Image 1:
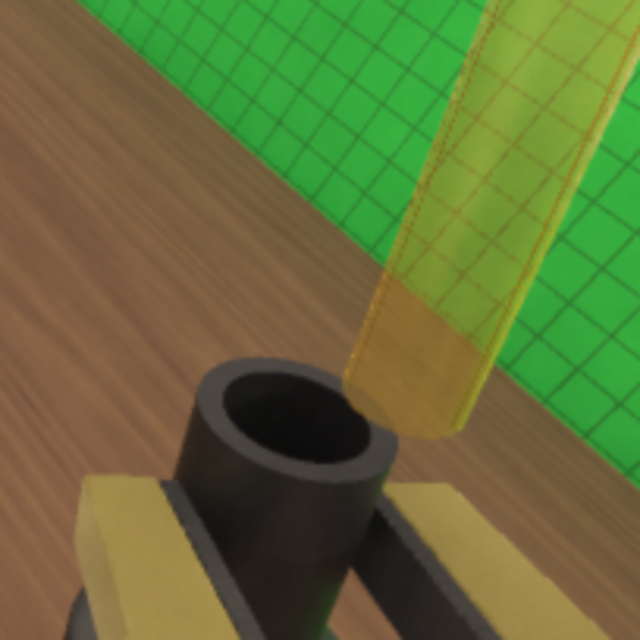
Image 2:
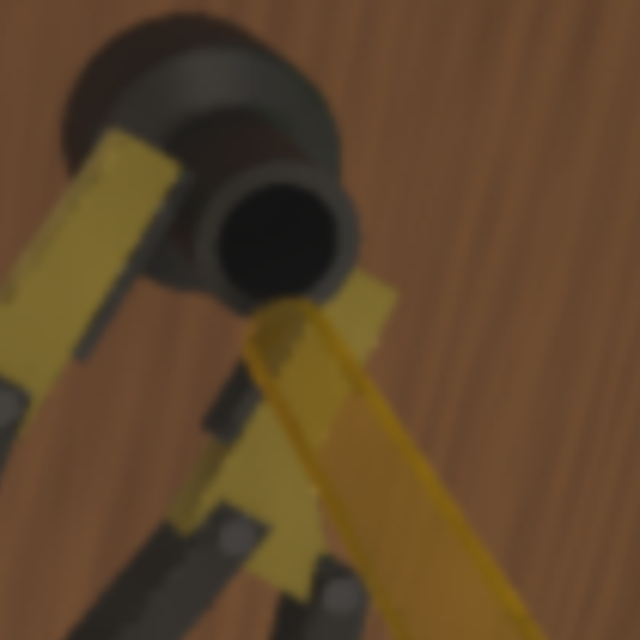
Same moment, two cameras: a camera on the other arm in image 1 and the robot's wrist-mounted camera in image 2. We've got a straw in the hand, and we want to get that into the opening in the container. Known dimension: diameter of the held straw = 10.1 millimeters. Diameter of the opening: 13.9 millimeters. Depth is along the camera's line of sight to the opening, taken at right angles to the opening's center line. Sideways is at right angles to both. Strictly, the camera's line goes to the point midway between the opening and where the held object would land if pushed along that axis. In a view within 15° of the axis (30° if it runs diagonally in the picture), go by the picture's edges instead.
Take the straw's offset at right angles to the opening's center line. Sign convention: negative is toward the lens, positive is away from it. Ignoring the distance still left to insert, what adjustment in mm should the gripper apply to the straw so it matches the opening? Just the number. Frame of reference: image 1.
4.2

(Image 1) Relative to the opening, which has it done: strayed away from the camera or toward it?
toward

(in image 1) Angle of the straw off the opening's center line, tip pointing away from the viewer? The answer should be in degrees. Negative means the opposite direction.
2

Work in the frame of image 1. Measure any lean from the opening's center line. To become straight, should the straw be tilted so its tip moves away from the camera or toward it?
It should be tilted so its tip moves toward the camera.
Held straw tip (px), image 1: (402, 398)
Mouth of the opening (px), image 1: (295, 415)
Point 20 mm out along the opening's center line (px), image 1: (352, 250)
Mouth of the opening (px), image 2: (278, 243)
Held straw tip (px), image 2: (288, 341)
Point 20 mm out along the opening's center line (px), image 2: (319, 289)
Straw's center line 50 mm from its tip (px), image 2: (391, 513)
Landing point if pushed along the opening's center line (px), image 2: (271, 319)
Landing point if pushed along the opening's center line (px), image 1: (373, 472)
